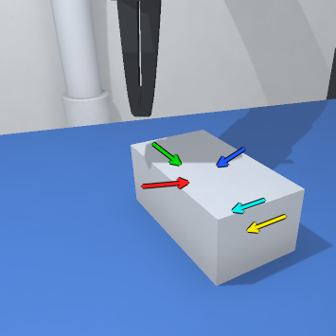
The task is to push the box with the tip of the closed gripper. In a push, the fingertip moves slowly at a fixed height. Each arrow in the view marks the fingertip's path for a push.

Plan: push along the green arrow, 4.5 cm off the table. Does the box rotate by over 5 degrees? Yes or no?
No

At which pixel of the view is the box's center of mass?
(208, 195)

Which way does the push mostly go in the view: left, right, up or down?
right

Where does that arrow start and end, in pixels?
From (153, 144) to (179, 163)
